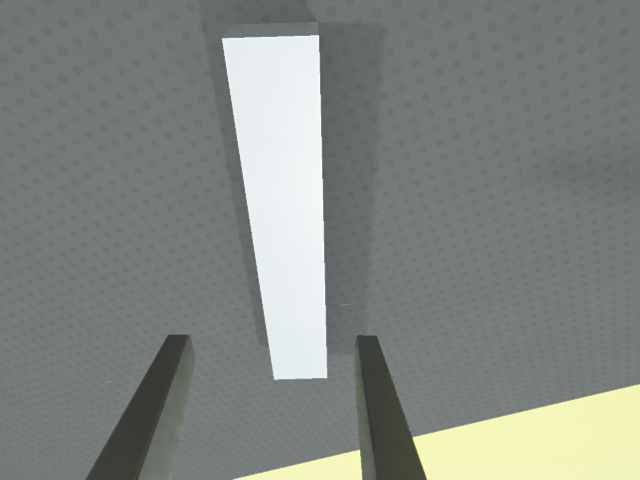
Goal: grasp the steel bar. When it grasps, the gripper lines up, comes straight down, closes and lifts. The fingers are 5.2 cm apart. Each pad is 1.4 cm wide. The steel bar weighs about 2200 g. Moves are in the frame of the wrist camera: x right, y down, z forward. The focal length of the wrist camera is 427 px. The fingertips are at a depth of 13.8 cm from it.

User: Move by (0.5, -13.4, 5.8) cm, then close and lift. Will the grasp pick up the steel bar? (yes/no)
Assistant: no
